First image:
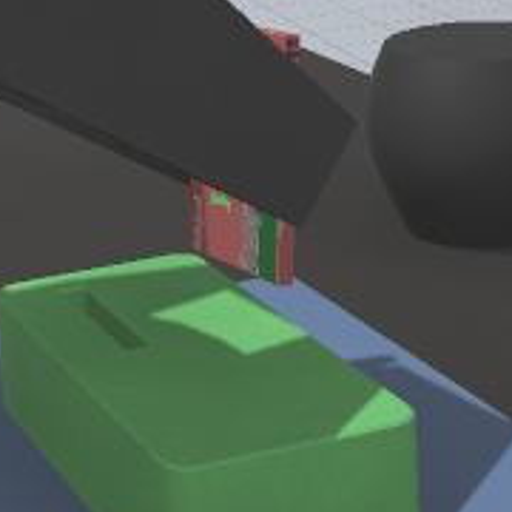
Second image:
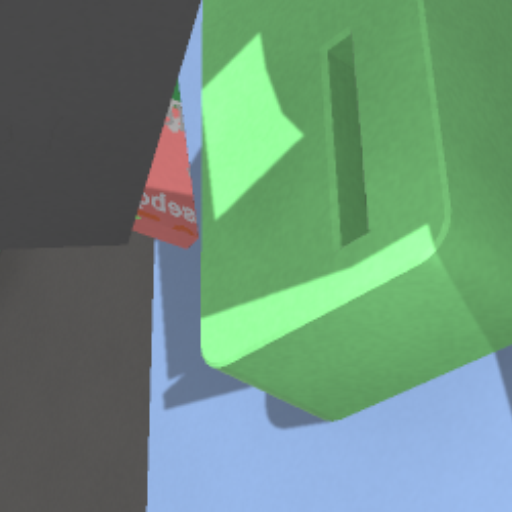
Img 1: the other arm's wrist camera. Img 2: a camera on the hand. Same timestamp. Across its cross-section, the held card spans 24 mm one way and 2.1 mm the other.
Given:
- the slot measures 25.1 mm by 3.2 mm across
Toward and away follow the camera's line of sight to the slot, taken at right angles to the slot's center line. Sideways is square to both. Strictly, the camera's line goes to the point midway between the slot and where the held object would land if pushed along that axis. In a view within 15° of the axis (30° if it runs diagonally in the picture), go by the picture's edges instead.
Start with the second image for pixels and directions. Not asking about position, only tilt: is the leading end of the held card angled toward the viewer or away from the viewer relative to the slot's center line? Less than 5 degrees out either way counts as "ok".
ok

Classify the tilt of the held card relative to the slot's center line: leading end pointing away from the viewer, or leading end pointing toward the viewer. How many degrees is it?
1.4 degrees toward

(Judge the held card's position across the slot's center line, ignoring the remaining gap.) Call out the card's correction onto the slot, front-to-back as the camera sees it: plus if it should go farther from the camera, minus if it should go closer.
-14.9 mm

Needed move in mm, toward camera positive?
14.9 mm

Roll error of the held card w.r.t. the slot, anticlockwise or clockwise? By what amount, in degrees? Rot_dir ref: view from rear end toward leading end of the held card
5.5 degrees anticlockwise

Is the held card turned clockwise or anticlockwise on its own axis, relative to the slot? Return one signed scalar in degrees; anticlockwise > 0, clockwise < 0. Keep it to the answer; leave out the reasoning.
5.5

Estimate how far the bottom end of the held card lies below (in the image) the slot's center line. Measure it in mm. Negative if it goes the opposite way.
10.2

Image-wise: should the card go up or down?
Up
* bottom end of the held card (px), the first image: [238, 265]
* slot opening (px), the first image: [105, 315]
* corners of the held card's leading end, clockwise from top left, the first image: [188, 247], [201, 246], [292, 285], [278, 286]
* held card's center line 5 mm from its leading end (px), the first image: [239, 228]
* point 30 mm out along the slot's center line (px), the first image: [89, 95]
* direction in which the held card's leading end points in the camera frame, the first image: [-0.02, 1.00, 0.09]
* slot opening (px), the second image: [342, 133]
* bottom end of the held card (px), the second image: [183, 156]
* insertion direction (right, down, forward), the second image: [0.80, 0.37, 0.48]
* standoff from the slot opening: 5.3 mm
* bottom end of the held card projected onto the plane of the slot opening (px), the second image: [219, 176]
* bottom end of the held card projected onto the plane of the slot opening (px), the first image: [240, 303]

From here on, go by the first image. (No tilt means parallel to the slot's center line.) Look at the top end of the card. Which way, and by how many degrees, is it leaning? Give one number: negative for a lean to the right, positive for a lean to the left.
-4.9°
